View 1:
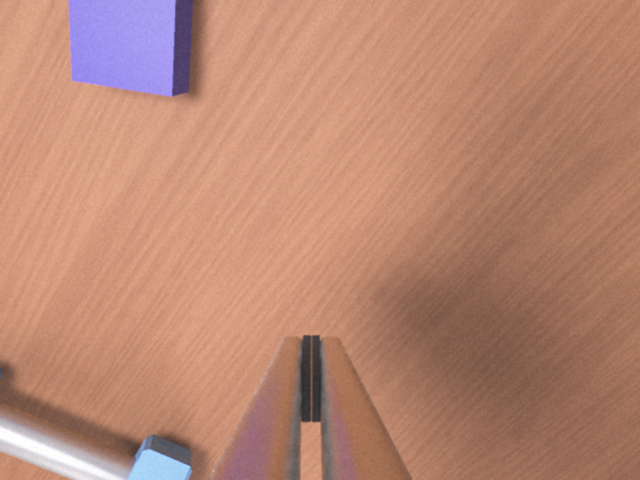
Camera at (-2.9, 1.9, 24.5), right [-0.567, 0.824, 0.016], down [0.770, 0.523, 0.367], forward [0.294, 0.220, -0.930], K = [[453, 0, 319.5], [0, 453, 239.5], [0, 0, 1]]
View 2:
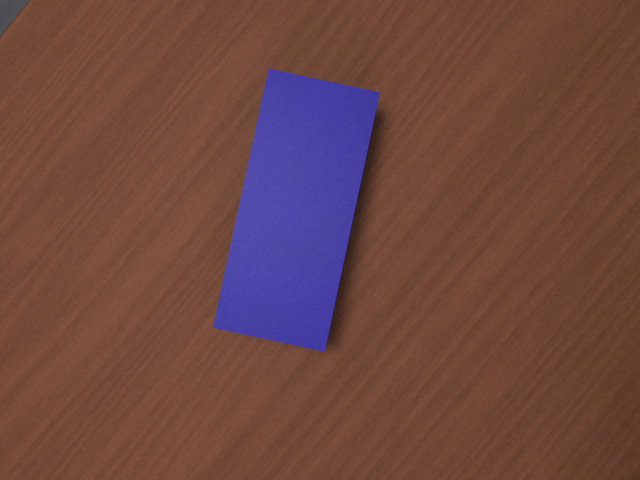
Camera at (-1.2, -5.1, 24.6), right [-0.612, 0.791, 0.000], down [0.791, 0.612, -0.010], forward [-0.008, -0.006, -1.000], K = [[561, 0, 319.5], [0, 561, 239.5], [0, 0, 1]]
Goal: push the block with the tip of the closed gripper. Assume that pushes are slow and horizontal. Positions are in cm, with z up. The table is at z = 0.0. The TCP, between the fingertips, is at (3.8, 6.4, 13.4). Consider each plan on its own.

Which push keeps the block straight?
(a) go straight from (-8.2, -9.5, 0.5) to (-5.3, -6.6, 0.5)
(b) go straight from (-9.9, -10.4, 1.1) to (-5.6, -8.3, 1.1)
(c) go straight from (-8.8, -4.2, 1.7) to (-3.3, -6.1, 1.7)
(b)

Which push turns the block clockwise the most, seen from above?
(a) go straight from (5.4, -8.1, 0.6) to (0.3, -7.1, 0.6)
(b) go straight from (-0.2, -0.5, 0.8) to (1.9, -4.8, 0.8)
(b)

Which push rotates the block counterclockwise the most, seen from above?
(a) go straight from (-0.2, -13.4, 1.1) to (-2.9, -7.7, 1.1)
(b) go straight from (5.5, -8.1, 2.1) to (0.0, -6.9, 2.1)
(b)
